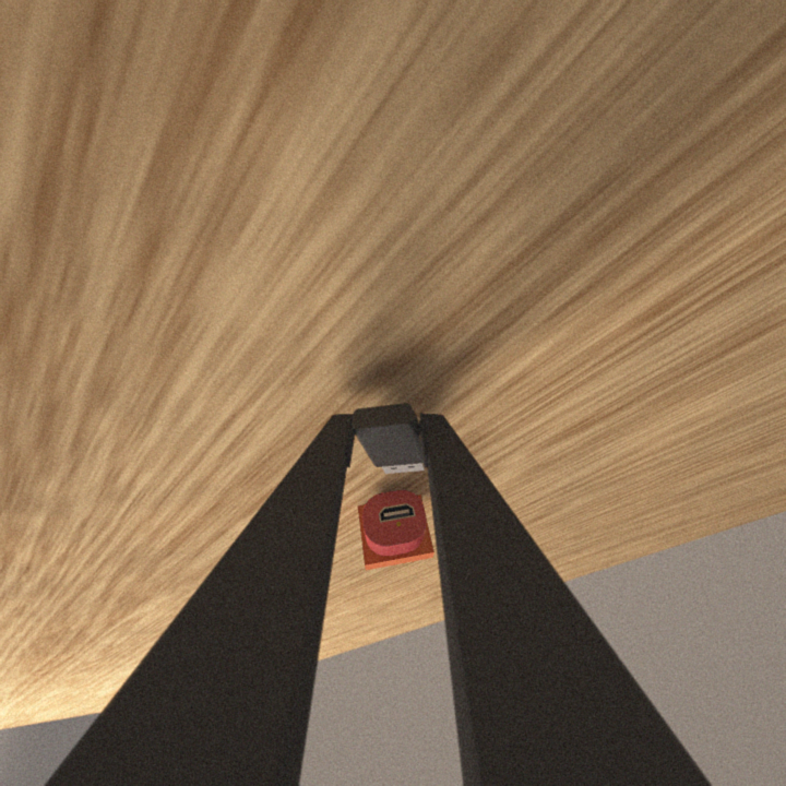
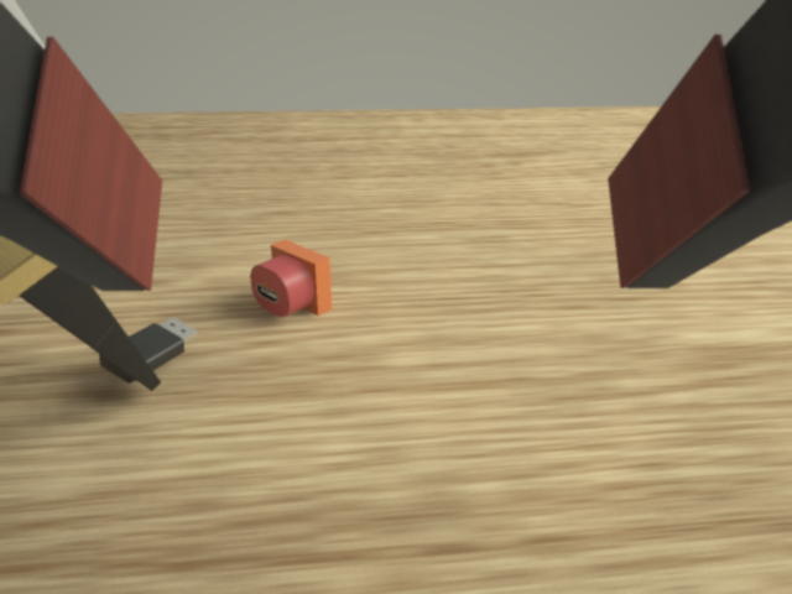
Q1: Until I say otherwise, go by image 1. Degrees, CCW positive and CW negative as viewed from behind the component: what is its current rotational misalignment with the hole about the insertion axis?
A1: -10°
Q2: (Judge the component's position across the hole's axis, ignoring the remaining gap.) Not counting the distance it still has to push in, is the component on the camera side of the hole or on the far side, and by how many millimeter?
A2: On the far side, 2 mm.
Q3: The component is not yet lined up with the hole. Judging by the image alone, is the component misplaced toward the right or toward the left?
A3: Toward the right
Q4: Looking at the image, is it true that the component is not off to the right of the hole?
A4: No
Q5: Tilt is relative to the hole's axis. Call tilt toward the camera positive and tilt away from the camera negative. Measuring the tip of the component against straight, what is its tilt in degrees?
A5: -4°
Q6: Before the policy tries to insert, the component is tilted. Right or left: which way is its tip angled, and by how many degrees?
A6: Right, 11 degrees
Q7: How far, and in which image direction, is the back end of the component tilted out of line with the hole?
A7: 11° to the left
